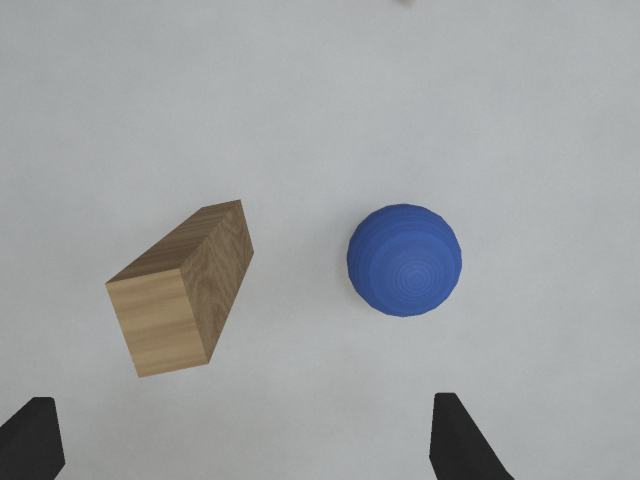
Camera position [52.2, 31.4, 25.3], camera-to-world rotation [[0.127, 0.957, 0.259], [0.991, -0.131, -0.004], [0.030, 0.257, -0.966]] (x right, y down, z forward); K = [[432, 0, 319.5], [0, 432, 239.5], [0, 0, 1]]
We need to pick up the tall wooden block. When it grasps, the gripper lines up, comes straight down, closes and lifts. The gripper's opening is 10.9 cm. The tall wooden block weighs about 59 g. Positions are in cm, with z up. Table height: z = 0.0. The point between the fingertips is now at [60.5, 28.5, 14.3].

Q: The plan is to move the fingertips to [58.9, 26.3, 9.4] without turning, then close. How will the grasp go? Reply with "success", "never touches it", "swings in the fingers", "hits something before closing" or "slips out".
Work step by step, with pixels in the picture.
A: Open fingertips: [60, 316] and [338, 315]
Their height above the table: 9.4 cm
Way in: clear.
The fingers overlap it by 3.3 cm from their tips.
Width at the pads: 2.6 cm
Once gripped, the pads press on it head-on.
Weight: about 59 g
Center of mass: [204, 263], 1.1 cm horizontally from the middle of where it's gripped
The pads can hold that.
Answer: success
